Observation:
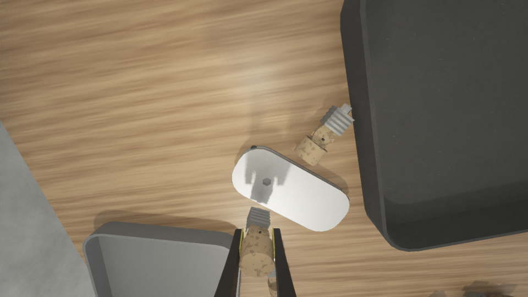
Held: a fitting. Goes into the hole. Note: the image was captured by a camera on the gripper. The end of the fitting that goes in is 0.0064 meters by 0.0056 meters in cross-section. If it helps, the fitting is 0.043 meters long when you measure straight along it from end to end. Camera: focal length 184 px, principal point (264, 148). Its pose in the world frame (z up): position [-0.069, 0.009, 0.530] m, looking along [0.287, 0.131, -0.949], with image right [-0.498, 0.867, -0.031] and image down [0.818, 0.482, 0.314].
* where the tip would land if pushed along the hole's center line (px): (258, 205)
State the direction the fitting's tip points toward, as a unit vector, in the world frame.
[0.00, -0.05, -1.00]
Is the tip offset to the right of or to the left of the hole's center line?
left
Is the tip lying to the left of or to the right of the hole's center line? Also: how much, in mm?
left, 4.8 mm
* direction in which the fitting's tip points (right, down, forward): [-0.01, -0.34, 0.94]
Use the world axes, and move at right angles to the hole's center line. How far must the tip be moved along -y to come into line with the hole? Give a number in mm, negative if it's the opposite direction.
5.1
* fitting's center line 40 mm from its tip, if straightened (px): (253, 258)
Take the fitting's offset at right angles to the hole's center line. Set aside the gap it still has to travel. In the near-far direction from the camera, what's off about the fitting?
It's too far from the camera.
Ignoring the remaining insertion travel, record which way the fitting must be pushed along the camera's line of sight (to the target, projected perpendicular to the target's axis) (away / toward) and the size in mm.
Toward, 21.2 mm
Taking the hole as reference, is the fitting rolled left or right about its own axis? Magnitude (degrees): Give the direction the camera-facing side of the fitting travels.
Unclear from this view: probably between 28.0 deg left and 2.0 deg right. I'd look again from closer, or from another side.
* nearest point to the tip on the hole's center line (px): (266, 186)
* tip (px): (258, 210)
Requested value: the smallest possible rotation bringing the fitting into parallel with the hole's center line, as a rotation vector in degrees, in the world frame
[3, 0, 0]
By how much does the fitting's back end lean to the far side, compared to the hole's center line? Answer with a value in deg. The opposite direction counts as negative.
1.4
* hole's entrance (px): (266, 181)
